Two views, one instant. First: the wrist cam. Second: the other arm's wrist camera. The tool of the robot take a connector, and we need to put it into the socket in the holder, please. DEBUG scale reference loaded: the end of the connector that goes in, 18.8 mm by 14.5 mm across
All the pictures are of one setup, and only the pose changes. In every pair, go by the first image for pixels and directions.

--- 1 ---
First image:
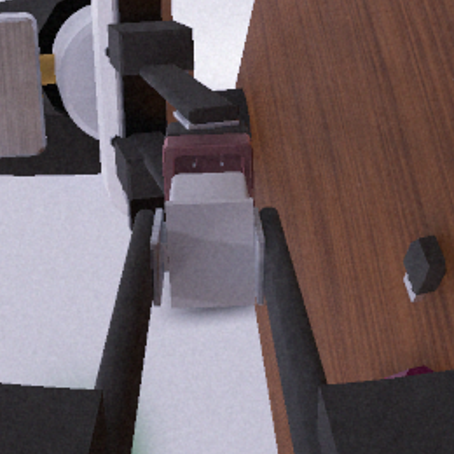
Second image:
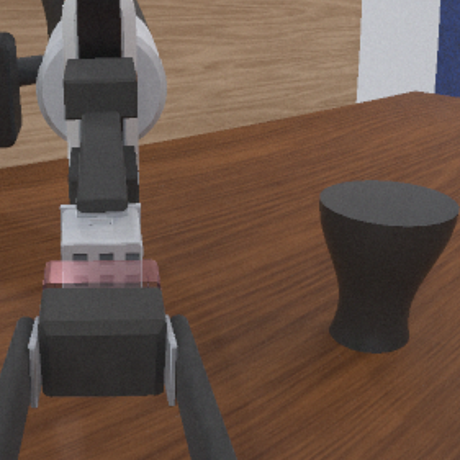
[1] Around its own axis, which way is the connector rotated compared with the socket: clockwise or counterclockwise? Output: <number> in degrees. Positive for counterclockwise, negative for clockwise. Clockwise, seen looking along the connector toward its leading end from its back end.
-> 0

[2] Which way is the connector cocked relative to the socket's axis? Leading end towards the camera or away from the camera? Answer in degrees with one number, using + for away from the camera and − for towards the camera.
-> 0

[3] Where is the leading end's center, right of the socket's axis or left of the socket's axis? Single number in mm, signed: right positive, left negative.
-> 0

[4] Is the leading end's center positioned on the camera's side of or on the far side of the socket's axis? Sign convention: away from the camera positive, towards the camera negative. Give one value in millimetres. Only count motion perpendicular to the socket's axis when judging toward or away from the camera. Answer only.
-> 0

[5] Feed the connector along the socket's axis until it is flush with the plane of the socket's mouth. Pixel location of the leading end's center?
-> (209, 197)

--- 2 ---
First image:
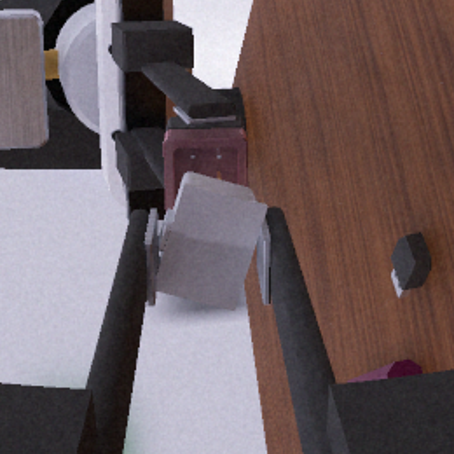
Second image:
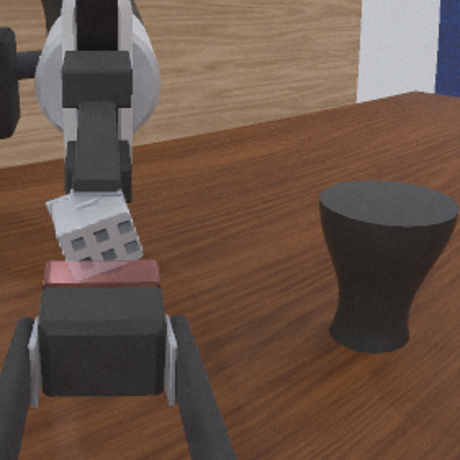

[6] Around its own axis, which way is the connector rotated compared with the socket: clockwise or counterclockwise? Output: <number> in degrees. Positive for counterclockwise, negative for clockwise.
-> -17

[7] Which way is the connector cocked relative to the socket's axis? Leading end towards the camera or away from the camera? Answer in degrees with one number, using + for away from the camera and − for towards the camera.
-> 8

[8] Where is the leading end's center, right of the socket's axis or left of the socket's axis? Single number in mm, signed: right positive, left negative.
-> 0

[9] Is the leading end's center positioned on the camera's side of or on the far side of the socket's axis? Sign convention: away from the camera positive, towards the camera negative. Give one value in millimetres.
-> 0

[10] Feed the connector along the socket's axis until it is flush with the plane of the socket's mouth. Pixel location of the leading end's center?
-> (206, 187)

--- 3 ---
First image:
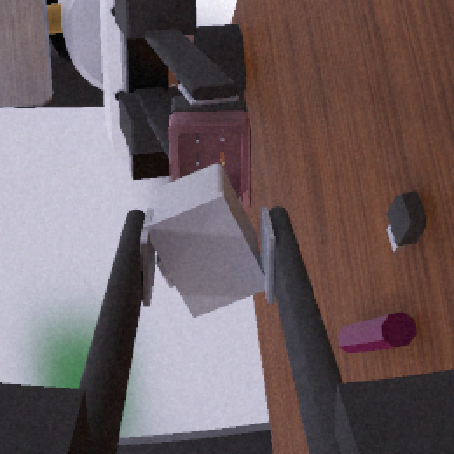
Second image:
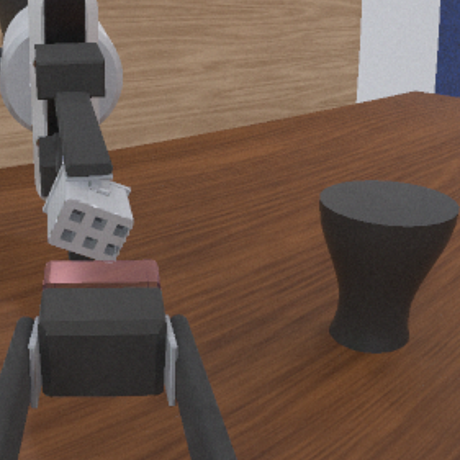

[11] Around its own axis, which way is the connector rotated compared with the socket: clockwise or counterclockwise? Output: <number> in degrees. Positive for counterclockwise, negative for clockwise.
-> 24

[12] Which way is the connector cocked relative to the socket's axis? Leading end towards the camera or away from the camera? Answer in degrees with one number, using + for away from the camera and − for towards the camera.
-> 4

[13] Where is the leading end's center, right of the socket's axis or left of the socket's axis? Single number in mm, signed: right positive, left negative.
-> -1

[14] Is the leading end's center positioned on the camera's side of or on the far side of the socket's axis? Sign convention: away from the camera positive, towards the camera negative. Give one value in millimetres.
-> -3

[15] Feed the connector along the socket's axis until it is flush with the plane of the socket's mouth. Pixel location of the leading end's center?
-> (205, 160)

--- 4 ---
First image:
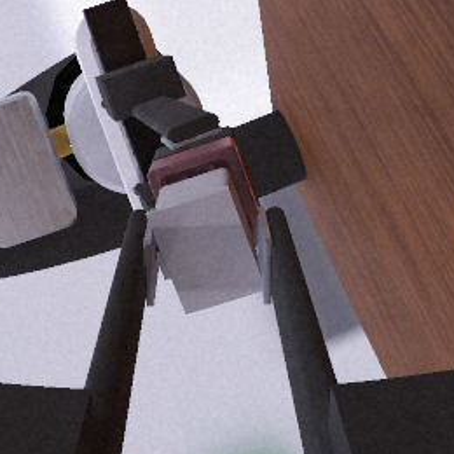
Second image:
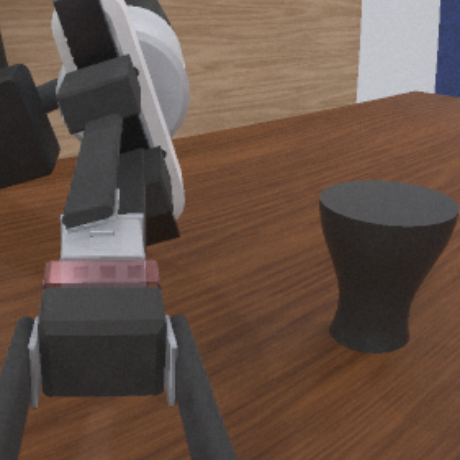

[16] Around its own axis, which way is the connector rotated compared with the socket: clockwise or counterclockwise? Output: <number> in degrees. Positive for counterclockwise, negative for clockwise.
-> 0

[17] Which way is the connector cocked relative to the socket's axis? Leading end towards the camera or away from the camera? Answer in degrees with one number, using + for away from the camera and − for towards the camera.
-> 0

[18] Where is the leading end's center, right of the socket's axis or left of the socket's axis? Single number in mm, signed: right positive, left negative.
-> 0

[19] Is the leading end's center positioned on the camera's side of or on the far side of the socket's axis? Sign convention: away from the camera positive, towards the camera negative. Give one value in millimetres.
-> 0

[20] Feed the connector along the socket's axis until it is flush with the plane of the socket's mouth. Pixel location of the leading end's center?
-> (208, 211)

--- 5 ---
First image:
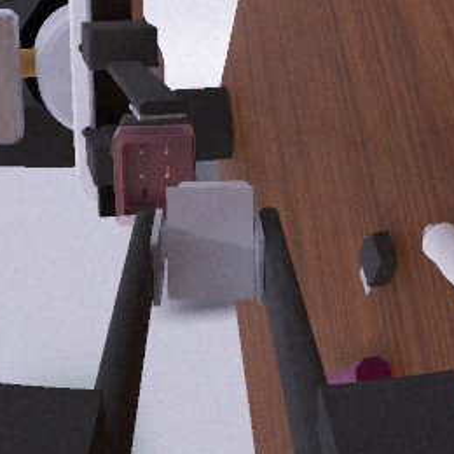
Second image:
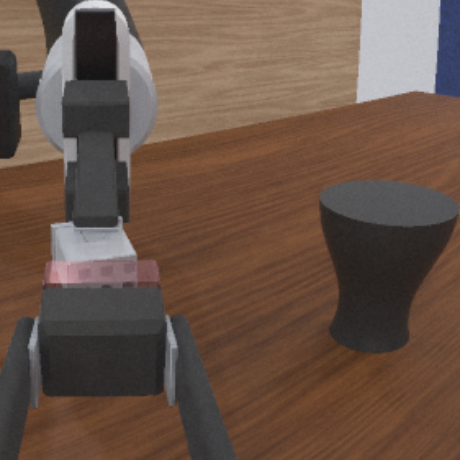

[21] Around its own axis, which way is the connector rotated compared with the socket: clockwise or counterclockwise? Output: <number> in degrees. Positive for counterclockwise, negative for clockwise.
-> 0

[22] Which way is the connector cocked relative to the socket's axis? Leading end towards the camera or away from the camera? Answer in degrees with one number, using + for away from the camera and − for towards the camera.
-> 13

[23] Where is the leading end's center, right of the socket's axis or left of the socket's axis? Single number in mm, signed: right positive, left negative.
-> 14

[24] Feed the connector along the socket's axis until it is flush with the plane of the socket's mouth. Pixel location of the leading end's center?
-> (212, 182)

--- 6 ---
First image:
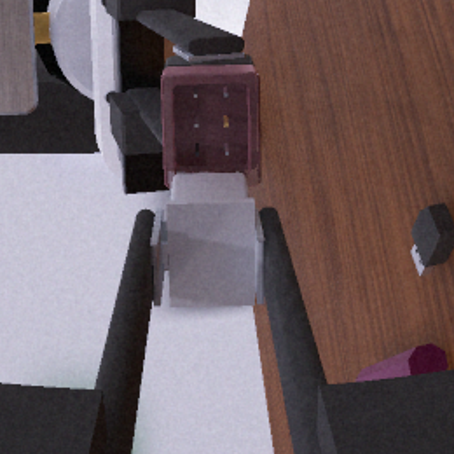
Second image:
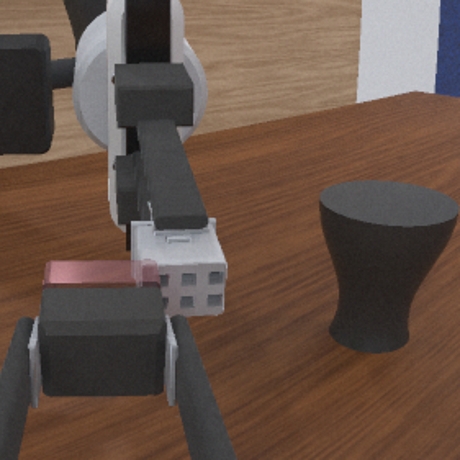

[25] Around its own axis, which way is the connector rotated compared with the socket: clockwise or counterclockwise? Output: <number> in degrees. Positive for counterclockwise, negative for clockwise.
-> 0

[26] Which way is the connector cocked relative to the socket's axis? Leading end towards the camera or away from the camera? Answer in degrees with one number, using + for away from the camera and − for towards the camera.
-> 1

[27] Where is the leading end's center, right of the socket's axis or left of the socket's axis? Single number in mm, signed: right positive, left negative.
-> -1

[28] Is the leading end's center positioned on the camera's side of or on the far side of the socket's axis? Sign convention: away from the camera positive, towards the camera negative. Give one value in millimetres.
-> 18

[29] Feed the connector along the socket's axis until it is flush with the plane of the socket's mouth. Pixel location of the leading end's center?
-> (210, 215)
